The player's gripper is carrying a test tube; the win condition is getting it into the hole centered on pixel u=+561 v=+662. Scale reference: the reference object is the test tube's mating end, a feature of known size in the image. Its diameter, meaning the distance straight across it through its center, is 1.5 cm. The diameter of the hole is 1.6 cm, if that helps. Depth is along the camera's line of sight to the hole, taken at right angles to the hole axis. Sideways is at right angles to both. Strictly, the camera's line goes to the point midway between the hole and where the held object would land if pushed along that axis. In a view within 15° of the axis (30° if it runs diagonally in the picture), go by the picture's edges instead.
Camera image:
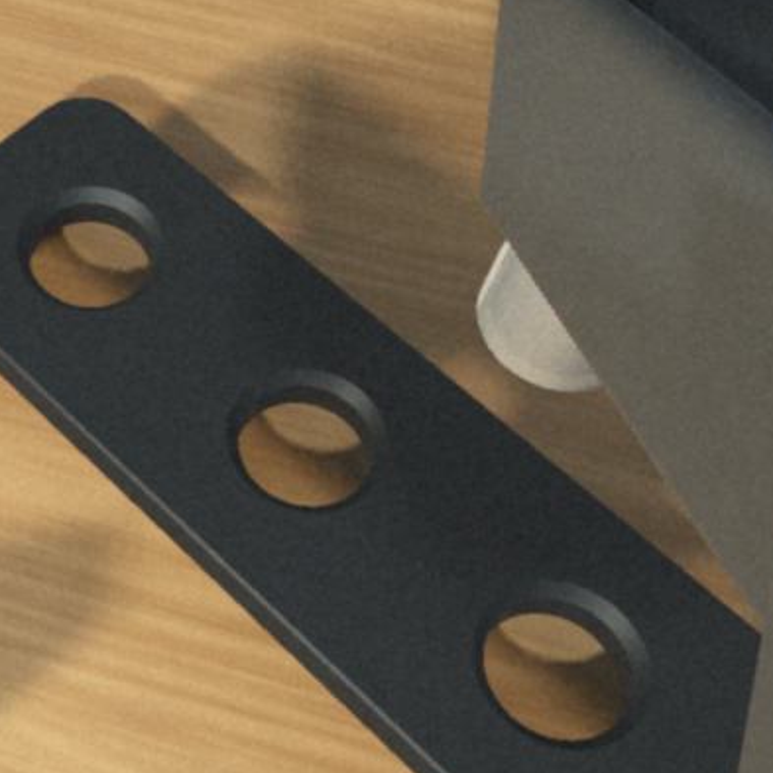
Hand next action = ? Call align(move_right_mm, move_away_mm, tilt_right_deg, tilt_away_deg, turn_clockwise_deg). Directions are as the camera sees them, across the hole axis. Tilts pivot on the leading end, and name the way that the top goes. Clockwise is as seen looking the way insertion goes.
align(16.7, -10.2, -3, -1, 0)

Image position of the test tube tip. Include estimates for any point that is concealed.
(553, 327)

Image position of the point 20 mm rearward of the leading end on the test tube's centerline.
(622, 210)

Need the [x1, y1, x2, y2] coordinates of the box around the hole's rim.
[486, 593, 636, 735]

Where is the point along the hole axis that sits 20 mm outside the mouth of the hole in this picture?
(611, 592)

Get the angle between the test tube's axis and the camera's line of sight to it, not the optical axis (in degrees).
35°

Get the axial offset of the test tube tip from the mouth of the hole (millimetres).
41.7 mm

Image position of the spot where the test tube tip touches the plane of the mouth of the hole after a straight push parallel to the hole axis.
(465, 510)

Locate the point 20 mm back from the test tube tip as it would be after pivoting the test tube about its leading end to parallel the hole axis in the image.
(610, 208)
